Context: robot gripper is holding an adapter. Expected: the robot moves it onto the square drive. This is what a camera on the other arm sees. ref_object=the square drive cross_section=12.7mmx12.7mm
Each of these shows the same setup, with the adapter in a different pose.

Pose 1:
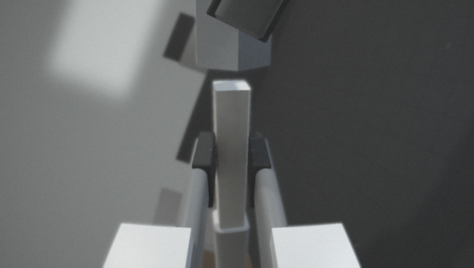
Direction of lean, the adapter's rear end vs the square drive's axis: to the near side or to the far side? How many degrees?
0°
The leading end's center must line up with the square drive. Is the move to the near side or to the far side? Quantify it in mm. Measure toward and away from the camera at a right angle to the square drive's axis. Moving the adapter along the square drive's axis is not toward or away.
0 mm
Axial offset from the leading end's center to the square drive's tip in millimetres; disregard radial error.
9 mm

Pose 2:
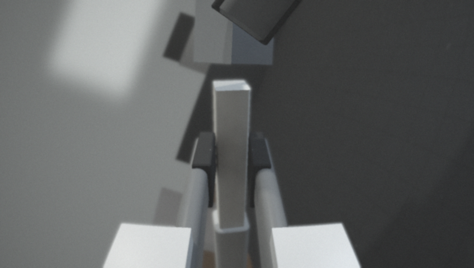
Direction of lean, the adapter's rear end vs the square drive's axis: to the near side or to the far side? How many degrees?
Far side, 10°
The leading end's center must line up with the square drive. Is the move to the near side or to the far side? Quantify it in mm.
Far side, 5 mm
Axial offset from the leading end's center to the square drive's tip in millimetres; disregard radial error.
10 mm

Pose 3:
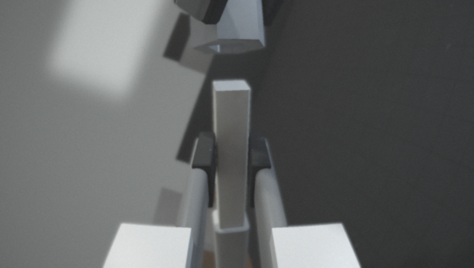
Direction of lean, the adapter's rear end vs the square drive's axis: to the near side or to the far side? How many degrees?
Far side, 21°
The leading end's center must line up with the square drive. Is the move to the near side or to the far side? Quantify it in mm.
Near side, 6 mm
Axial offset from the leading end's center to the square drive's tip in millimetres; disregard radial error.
14 mm

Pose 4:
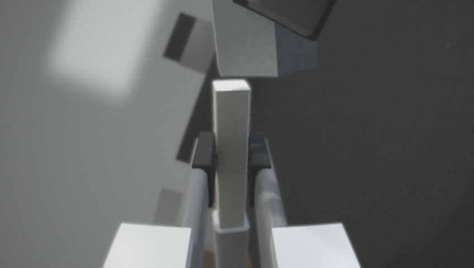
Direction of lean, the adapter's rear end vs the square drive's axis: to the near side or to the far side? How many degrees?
Far side, 3°
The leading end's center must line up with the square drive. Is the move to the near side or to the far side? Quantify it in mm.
Far side, 23 mm
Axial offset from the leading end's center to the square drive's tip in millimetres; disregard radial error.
13 mm

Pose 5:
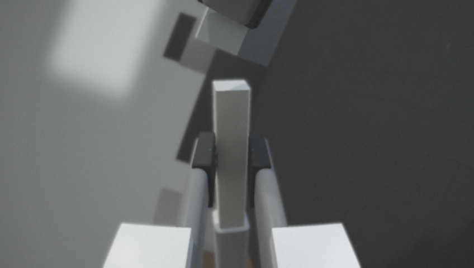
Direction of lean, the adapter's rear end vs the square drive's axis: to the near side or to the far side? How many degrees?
Far side, 8°
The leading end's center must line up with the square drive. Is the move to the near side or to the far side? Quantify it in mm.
Far side, 4 mm
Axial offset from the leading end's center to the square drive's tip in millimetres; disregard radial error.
14 mm

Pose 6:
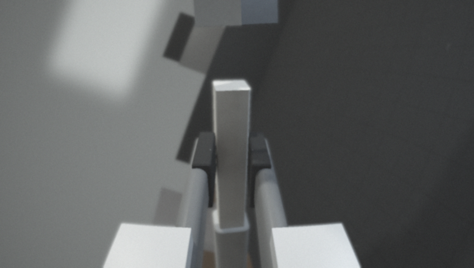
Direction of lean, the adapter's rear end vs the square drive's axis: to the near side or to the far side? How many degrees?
Far side, 1°
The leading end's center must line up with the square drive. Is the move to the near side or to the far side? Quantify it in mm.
Far side, 7 mm
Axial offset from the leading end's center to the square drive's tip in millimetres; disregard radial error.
24 mm

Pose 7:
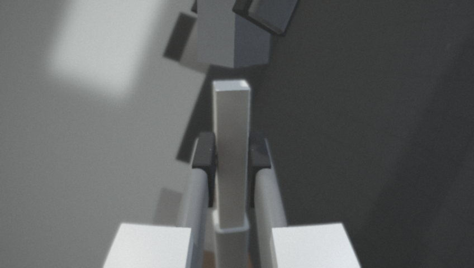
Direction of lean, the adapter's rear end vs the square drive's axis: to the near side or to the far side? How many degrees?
Near side, 5°
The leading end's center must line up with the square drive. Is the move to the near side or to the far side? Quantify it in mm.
Near side, 5 mm
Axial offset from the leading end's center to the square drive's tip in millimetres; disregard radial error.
10 mm

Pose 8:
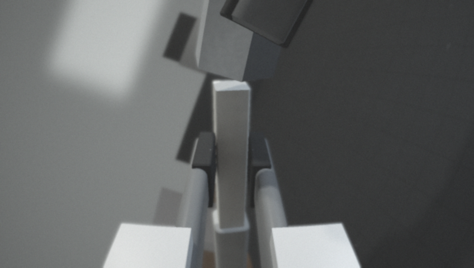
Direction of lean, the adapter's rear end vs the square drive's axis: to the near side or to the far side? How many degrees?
Near side, 7°
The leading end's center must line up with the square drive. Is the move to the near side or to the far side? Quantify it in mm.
Far side, 6 mm
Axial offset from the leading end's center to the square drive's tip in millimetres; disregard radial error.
9 mm
